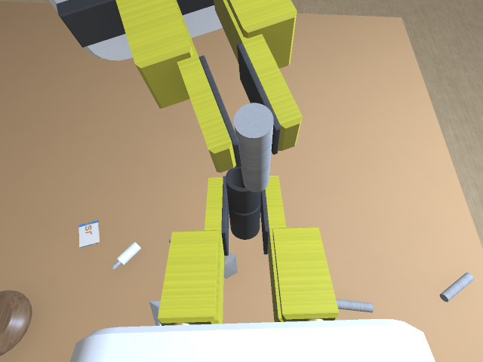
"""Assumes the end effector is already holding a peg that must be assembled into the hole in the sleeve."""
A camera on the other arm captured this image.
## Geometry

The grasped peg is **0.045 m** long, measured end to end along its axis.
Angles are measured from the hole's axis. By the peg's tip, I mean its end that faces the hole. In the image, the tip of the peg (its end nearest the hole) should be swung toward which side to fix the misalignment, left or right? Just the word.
left
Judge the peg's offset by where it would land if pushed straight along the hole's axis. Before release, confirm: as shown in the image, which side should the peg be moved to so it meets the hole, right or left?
Left
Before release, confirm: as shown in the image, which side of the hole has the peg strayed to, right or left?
Right
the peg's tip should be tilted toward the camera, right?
yes
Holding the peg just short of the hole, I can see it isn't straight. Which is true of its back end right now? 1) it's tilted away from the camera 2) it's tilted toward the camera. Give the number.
2
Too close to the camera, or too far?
Too close.
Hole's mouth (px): [243, 177]
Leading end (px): [256, 180]
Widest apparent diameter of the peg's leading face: 26 px
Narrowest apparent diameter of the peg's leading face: 24 px
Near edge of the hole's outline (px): [243, 187]
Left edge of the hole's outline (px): [230, 177]
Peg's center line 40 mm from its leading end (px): [254, 130]
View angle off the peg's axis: 19 deg
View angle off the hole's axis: 40 deg
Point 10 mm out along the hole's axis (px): [242, 160]
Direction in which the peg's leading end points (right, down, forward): [0.06, 0.32, 0.94]
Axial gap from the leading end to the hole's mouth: 3.0 mm
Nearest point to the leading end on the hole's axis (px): [243, 172]
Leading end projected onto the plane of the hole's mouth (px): [255, 184]
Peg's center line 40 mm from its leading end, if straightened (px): [257, 90]
